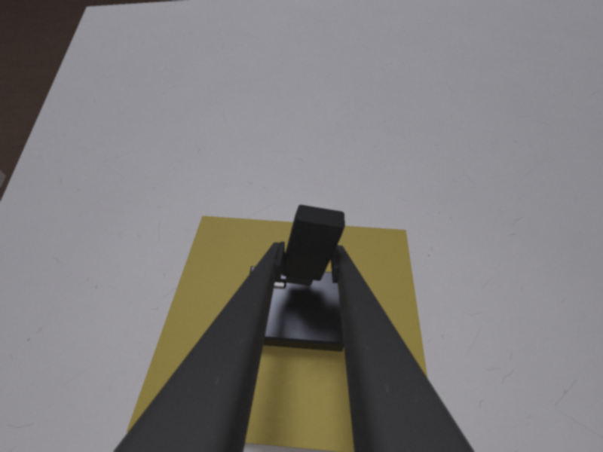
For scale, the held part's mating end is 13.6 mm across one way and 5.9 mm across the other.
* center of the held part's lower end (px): (298, 279)
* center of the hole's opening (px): (273, 283)
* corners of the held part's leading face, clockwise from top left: (285, 272), (311, 276), (311, 286), (285, 283)
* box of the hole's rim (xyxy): [259, 276, 287, 289]
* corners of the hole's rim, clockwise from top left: (261, 276), (287, 278), (285, 289), (259, 287)
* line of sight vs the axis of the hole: 28.0 degrees
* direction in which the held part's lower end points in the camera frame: [-0.19, 0.62, 0.76]
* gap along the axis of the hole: 6.4 mm
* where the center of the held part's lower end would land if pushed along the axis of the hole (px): (298, 285)
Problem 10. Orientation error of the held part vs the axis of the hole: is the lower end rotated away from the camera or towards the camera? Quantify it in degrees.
towards, 1.0 degrees
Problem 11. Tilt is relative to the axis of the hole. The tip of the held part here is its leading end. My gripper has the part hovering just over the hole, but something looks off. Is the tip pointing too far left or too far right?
Too far left.
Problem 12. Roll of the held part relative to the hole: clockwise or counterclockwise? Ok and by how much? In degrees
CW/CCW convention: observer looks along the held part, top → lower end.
counterclockwise, 1.9 degrees
